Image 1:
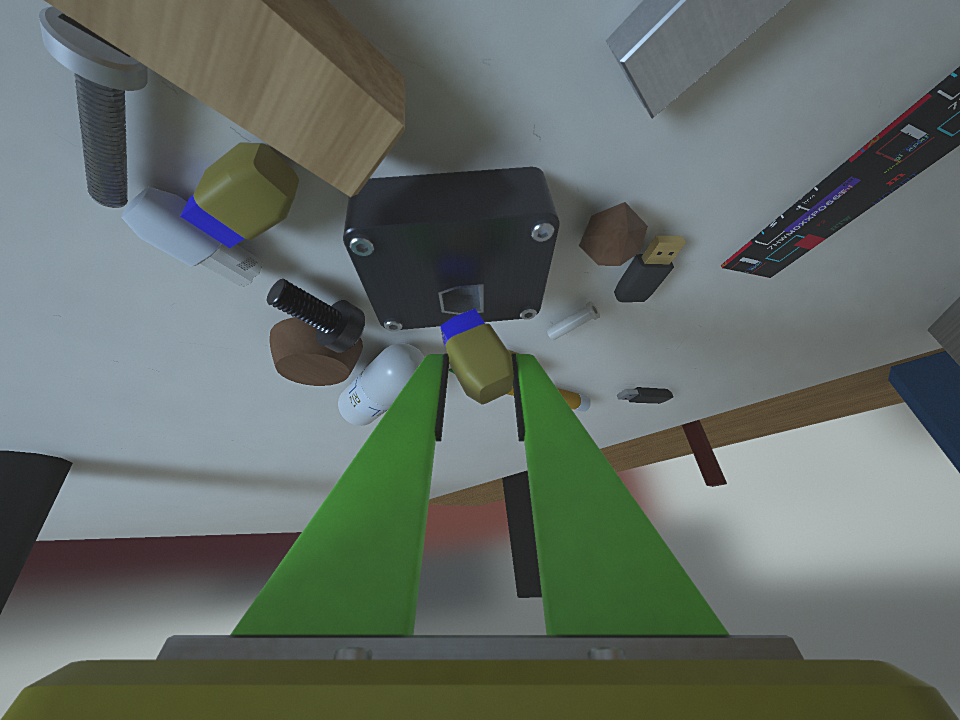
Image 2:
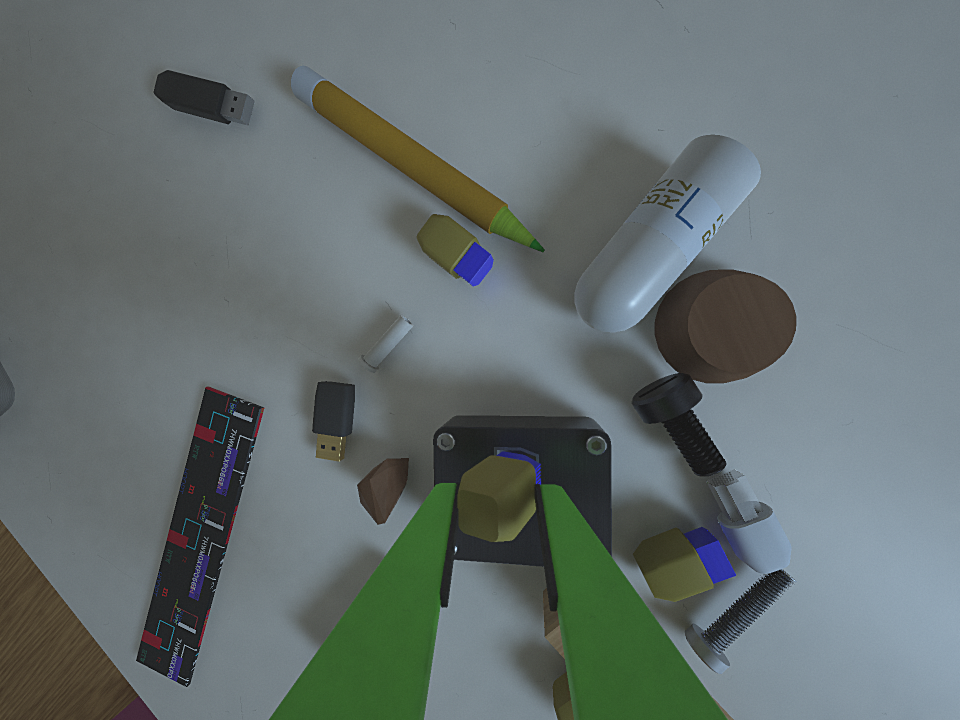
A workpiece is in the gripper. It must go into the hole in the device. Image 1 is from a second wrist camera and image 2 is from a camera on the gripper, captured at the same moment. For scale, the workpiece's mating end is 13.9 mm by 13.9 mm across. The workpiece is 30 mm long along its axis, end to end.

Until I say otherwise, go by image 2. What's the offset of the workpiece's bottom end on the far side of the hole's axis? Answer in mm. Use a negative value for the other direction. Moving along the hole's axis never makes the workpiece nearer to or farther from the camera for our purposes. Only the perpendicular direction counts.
-2.4
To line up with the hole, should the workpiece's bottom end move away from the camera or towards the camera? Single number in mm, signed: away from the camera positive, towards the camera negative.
2.4
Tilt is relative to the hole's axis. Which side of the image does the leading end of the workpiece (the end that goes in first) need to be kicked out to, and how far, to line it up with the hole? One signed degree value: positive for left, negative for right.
21°
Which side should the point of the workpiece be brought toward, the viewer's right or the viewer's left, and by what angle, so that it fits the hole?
The viewer's left, 21°
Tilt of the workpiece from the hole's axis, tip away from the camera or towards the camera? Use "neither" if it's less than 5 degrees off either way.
Towards
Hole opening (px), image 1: (461, 300)
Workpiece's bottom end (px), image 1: (458, 327)
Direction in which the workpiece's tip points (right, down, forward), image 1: [-0.45, -0.74, 0.49]
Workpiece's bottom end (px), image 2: (521, 473)
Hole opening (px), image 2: (516, 469)
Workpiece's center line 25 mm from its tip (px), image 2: (486, 507)
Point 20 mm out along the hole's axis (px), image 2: (513, 491)
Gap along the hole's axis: 10.5 mm
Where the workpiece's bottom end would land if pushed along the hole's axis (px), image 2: (522, 464)
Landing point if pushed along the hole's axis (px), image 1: (456, 305)
